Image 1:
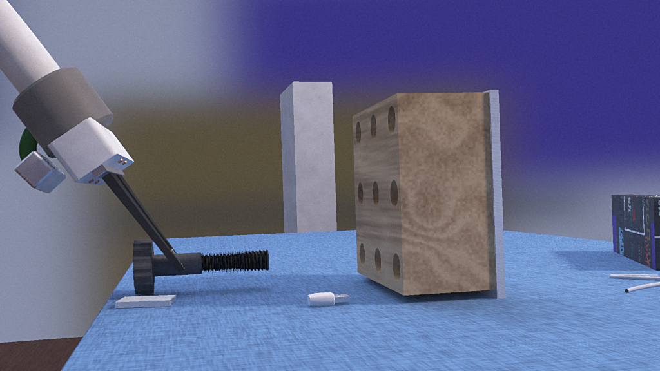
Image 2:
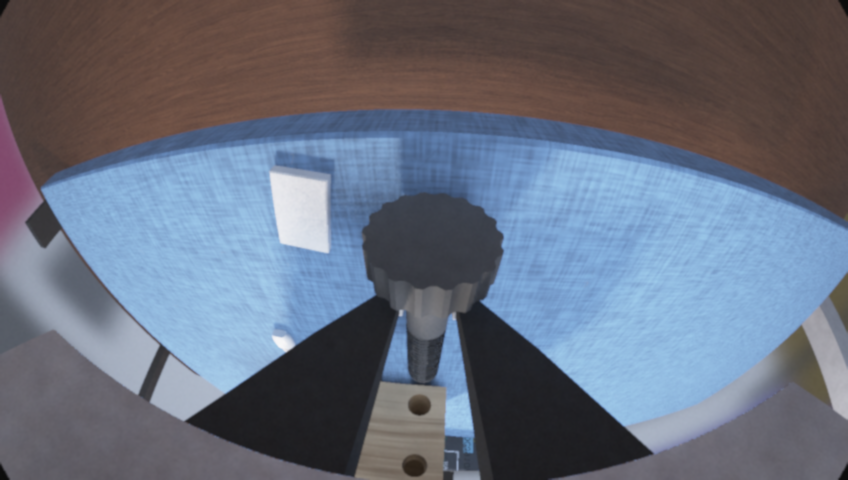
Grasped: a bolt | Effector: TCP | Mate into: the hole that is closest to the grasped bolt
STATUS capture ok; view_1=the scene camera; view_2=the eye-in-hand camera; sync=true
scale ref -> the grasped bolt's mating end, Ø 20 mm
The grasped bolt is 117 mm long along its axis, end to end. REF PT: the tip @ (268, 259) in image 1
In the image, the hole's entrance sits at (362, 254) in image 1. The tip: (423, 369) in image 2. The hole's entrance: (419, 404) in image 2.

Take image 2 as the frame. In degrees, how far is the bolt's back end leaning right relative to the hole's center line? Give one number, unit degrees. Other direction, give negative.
0
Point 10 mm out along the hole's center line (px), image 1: (352, 255)
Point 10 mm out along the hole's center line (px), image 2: (419, 402)
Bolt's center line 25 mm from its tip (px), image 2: (424, 353)
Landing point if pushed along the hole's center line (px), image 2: (419, 404)
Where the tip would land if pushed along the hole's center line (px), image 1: (362, 255)
